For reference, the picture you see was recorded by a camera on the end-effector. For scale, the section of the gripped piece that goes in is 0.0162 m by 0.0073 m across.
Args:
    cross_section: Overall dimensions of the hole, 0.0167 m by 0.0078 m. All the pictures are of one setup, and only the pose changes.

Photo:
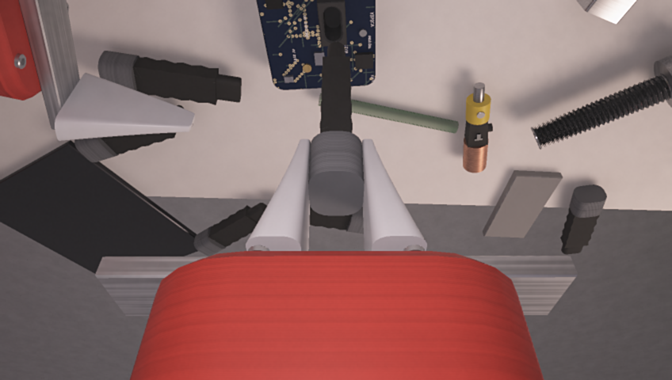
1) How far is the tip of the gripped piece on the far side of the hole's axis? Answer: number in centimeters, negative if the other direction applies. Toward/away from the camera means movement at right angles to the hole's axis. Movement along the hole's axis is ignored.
-0.02
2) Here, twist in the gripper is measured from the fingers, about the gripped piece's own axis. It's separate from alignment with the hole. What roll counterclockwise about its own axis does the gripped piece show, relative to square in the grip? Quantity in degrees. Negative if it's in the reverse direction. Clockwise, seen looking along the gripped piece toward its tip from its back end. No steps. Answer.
0
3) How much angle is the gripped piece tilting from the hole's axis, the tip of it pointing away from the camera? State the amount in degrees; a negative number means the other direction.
-1
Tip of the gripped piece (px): (336, 58)

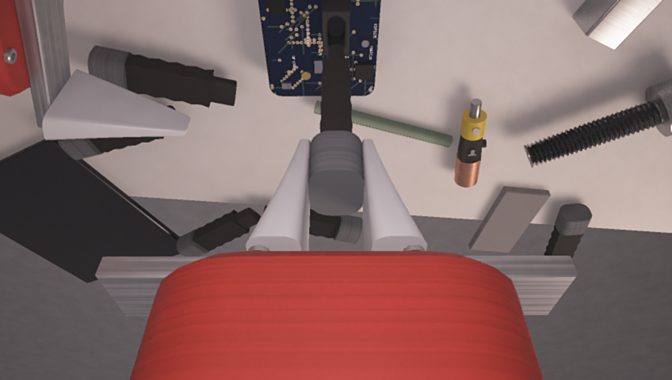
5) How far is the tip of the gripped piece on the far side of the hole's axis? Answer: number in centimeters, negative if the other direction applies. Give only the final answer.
0.00
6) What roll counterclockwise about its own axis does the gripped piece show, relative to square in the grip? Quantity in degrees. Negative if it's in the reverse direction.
0
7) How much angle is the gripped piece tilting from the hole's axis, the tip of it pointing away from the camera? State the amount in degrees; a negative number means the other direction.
0
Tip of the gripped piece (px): (336, 60)

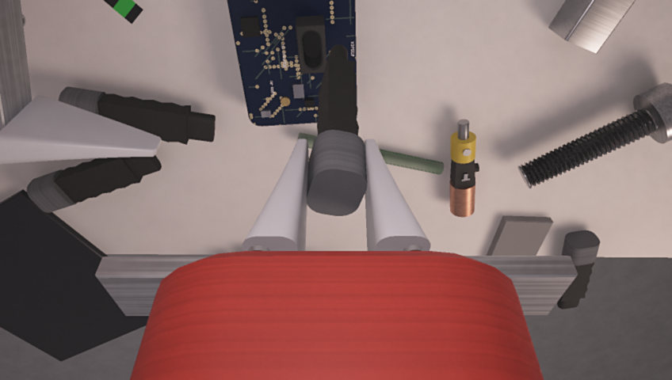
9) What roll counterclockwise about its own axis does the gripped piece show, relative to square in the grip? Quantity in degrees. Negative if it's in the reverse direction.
-14
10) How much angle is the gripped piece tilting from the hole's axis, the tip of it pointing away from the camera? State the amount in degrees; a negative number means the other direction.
-10
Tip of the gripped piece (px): (336, 60)

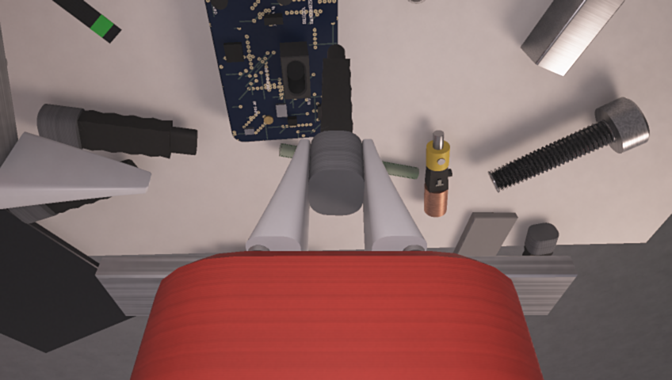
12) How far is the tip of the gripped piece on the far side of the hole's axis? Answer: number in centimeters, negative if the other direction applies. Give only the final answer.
-1.05
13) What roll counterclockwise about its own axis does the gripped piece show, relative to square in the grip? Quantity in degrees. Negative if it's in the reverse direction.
-1
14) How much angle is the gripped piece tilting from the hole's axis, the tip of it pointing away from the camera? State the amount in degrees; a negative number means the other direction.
-3
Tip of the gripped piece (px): (336, 60)

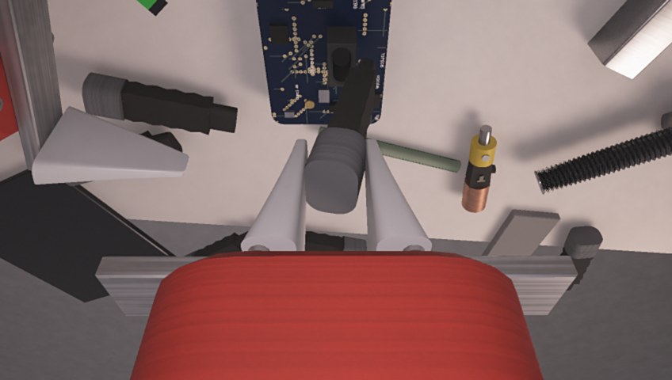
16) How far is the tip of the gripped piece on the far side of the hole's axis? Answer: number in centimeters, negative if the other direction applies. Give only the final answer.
+0.20
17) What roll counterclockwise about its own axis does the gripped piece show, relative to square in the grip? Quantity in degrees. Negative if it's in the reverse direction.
-1
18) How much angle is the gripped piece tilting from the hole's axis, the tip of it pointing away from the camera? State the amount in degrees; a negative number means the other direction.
+7
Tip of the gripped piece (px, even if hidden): (366, 74)

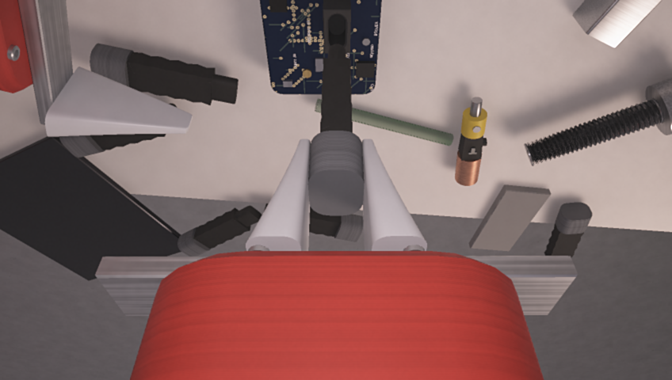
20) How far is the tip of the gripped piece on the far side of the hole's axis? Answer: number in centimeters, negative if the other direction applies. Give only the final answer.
0.00
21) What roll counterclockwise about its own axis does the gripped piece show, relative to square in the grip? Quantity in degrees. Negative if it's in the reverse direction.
0
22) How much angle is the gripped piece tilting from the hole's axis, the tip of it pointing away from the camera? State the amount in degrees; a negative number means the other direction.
0
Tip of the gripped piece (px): (336, 60)

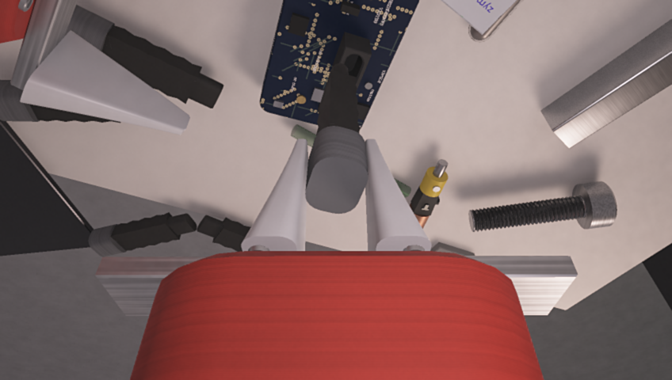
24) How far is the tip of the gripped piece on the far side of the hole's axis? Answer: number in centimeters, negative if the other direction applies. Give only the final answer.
-0.32
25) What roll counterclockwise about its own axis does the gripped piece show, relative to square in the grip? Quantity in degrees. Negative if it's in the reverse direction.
-17
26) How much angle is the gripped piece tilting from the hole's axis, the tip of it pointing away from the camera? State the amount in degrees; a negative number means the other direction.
+7
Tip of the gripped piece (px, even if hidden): (336, 80)

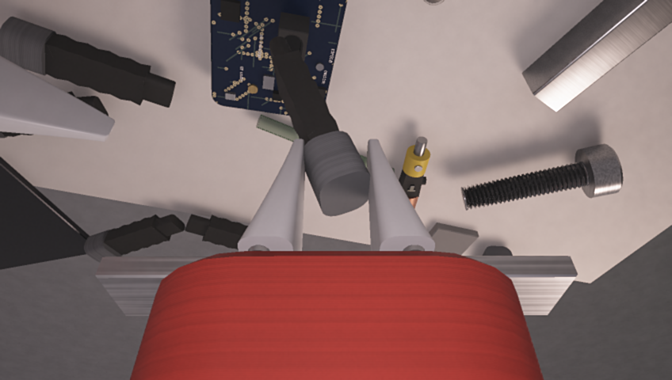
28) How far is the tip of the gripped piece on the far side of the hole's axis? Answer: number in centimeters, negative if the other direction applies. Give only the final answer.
-0.44
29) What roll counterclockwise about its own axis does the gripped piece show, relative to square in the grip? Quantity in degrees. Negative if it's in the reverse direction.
+2
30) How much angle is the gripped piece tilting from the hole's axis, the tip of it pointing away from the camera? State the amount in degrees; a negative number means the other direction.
-3
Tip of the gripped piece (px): (279, 52)
